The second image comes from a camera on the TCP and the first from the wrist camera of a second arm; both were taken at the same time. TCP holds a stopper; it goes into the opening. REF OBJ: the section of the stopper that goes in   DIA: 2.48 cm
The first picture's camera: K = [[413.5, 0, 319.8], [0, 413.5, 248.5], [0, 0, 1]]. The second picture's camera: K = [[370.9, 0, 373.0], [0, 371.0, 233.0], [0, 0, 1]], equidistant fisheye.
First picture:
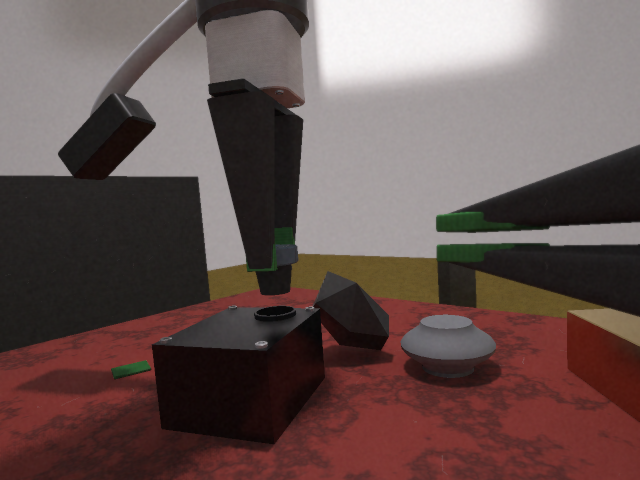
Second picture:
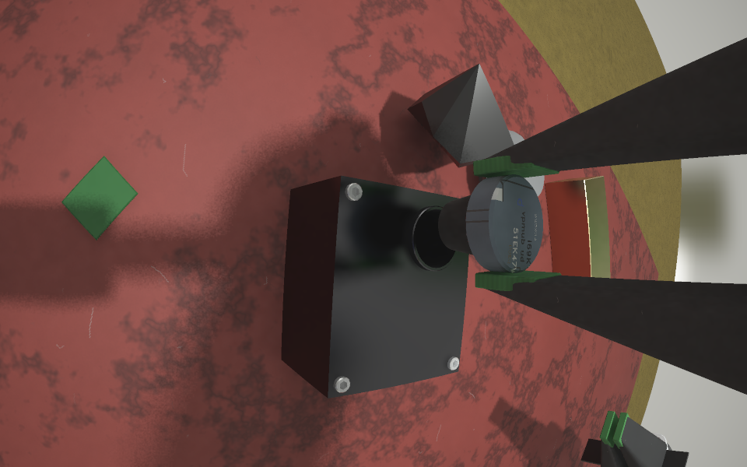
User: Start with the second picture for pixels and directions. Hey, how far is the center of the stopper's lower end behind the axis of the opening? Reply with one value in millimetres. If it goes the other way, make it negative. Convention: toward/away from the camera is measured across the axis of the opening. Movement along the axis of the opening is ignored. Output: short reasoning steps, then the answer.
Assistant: The second picture: leading end at (455, 225), opening at (437, 238)
The first picture: leading end at (275, 292), opening at (275, 310)
Let g be the gap along the axis, d the offset away from the second picture's camera, and s the offset downward in the second picture
s ≈ -5.5 mm
In the second picture it looks 7.3 mm out along the axis: 0.7 g + 0.72 d + 0.02 s = 7.3
In the first picture it looks 12.4 mm out along the axis: 0.97 g - 0.09 d - 0.22 s = 12.4
Solving: g = 11.5 mm, d = -0.8 mm
Answer: -0.8

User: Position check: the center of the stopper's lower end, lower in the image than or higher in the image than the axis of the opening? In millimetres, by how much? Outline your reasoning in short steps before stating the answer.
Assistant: Leading end at (455, 225), opening at (437, 238)
Gap along the axis ≈ 11.5 mm
Pushed straight in, it lands at (436, 225)
Its miss has a component of 12.8 px toward the top of the picture
Scale that way ≈ 2.32 px/mm
Offset = 12.8 / 2.32 = 5.5 mm
Answer: 5.5 mm higher
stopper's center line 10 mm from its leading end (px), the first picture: (274, 278)
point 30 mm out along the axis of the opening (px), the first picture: (271, 267)
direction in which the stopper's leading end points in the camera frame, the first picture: [0.07, 0.99, 0.09]
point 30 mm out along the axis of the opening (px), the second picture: (492, 239)
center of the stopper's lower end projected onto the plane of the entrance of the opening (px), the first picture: (276, 308)
